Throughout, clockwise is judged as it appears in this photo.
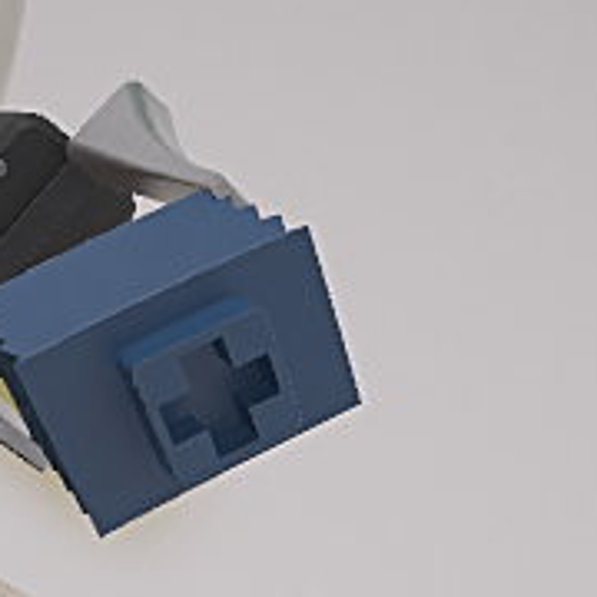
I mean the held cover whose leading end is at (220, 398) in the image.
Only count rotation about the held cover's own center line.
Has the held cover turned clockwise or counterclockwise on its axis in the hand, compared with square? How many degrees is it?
Clockwise, 23°
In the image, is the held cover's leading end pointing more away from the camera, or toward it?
Toward
